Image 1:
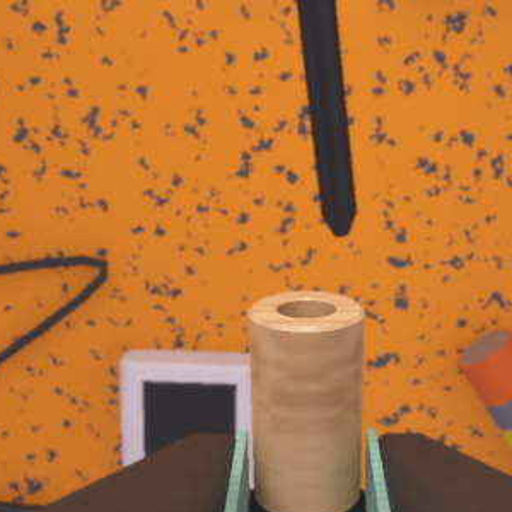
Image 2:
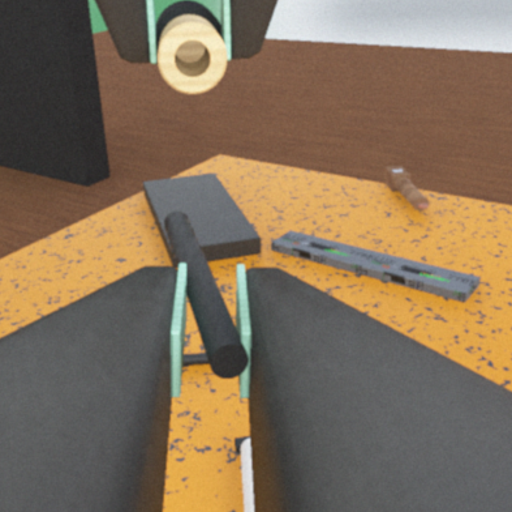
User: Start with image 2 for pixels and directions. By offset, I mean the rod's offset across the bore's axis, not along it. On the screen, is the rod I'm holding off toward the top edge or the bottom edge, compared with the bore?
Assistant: bottom

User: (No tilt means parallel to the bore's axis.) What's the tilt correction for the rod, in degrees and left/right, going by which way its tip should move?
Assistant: 7° right

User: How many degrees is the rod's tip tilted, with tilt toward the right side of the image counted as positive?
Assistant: -7°

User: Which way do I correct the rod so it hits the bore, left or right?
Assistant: right

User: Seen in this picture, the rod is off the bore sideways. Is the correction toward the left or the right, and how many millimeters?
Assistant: Toward the right, 3.3 mm
